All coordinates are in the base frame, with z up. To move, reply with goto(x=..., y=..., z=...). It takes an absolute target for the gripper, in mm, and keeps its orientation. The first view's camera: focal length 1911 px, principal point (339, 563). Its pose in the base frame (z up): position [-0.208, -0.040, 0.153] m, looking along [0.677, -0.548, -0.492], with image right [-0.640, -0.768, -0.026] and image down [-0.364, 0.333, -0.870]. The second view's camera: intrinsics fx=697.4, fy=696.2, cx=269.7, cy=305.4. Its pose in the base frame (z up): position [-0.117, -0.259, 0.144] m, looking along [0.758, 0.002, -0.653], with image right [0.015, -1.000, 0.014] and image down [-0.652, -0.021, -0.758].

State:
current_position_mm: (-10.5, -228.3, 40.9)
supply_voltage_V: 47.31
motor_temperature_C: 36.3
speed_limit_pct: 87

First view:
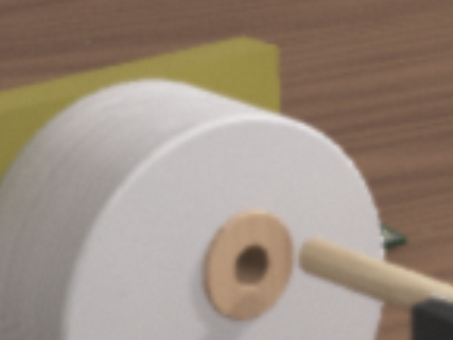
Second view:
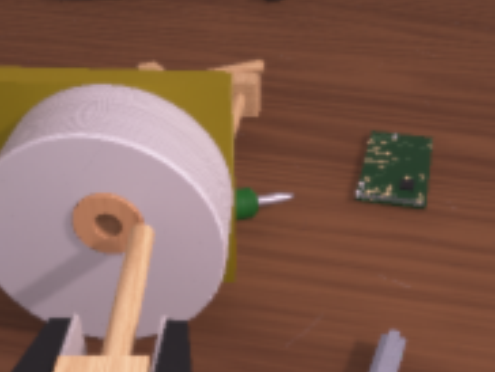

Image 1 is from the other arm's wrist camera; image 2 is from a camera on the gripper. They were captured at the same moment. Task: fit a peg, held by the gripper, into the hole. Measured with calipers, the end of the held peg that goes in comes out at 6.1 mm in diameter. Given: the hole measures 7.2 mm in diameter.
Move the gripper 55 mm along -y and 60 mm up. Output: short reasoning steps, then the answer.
Now at (-10.5, -228.3, 40.9)
Move by (0.0, -55.0, 60.0)
x: -10.5 + 0.0 = -10.5
y: -228.3 - 55.0 = -283.3
z: 40.9 + 60.0 = 100.9
Answer: goto(x=-10.5, y=-283.3, z=100.9)
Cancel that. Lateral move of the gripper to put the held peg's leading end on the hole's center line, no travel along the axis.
goto(x=-10.5, y=-218.8, z=40.3)
